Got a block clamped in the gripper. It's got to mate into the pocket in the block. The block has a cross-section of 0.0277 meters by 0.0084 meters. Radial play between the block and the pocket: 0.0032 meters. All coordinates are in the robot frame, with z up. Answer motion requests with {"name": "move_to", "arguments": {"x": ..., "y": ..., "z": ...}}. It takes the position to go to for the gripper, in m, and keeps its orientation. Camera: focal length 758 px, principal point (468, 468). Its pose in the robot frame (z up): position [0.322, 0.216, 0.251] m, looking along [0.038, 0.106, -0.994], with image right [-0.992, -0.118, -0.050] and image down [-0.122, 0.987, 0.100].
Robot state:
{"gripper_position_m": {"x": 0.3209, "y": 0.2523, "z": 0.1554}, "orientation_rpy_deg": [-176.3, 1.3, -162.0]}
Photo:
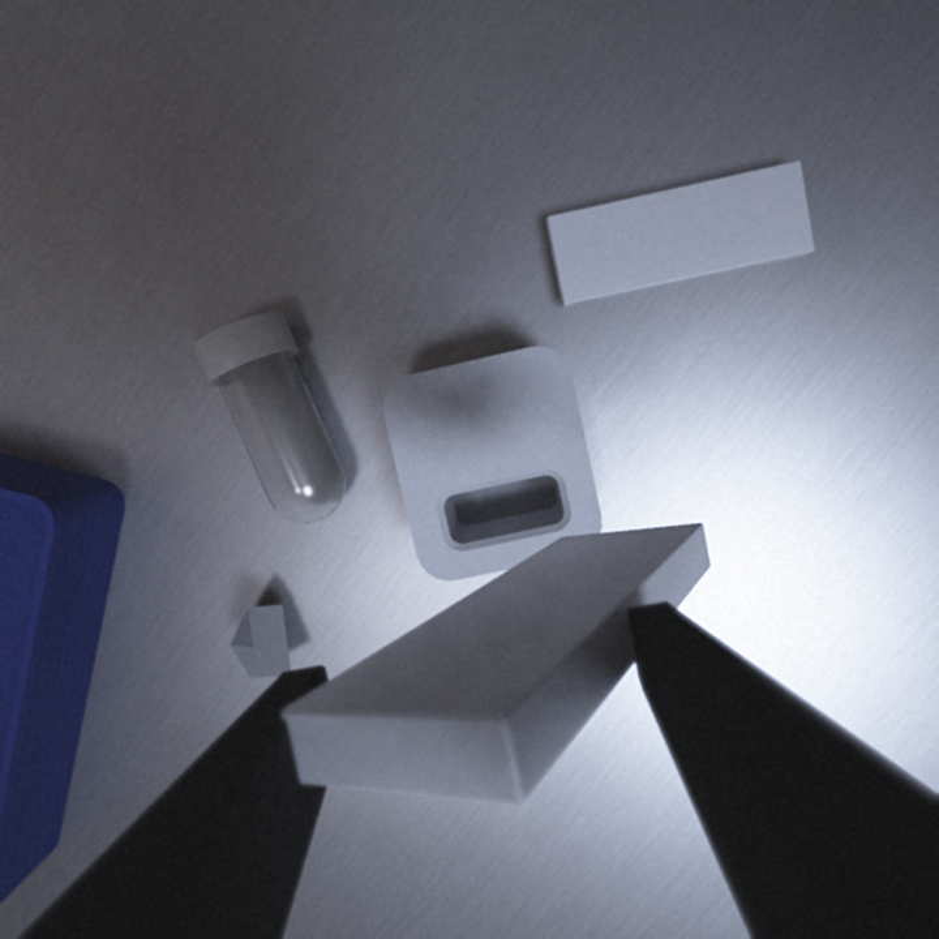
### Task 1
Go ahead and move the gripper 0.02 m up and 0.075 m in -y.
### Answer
{"name": "move_to", "arguments": {"x": 0.3209, "y": 0.1773, "z": 0.1754}}

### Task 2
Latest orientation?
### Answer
[-176.3, 1.3, -162.0]

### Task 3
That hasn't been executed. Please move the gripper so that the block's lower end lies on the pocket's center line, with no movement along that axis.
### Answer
{"name": "move_to", "arguments": {"x": 0.3445, "y": 0.2597, "z": 0.1554}}
